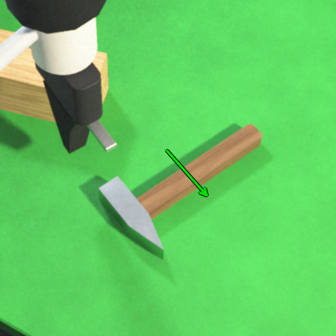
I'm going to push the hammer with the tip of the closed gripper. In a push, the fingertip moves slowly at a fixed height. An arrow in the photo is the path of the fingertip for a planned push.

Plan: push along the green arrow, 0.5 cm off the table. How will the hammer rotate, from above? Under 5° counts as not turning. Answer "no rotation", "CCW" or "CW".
CW
